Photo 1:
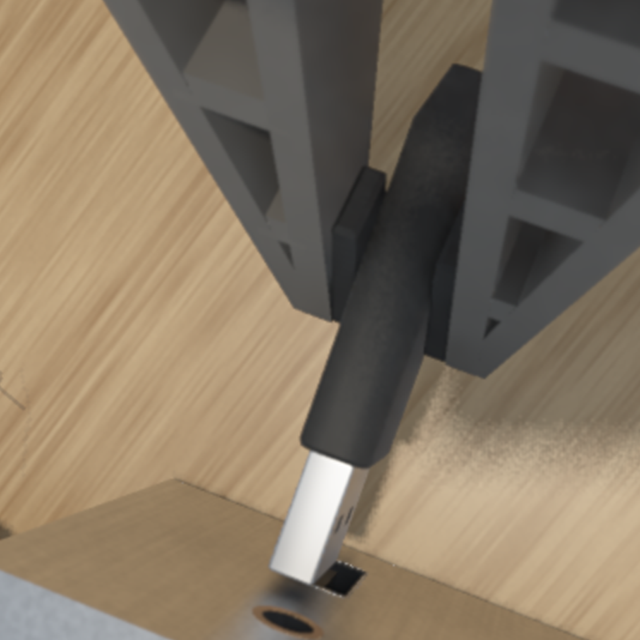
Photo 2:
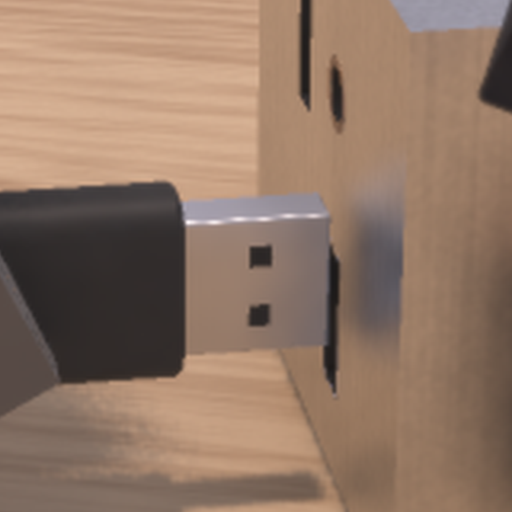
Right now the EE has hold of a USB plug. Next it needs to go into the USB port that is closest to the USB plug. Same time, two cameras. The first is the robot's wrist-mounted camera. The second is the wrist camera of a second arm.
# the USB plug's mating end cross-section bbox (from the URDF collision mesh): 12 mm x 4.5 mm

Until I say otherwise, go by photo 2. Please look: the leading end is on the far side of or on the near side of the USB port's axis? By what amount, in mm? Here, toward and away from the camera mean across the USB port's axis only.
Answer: 5 mm to the near side
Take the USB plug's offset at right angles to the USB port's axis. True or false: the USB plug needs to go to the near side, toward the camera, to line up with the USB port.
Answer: False
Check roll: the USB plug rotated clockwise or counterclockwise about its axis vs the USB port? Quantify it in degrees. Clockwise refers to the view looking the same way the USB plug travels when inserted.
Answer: 0 degrees
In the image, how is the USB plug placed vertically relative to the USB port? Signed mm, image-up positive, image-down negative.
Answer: +4 mm
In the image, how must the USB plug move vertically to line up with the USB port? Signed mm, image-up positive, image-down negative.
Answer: -4 mm
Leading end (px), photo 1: [303, 565]
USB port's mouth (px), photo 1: [333, 575]
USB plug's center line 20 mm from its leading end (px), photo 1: [372, 373]
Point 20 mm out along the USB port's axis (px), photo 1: [399, 392]
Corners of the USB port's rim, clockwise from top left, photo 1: [296, 578], [322, 555], [366, 572], [345, 597]
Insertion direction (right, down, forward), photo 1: [-0.34, 0.94, 0.10]
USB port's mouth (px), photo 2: [331, 317]
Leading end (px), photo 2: [323, 269]
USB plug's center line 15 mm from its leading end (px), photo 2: [141, 281]
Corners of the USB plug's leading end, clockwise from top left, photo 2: [319, 191], [331, 214], [328, 347], [316, 322]
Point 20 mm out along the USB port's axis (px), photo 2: [93, 333]
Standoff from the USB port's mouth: 1 mm
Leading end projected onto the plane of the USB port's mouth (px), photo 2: [339, 268]
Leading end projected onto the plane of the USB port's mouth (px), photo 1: [298, 577]
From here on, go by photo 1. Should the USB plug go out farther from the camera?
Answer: Yes
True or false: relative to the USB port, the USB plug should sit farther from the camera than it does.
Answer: True
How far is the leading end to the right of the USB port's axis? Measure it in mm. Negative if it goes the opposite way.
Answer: -3
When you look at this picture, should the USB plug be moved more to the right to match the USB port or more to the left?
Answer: right
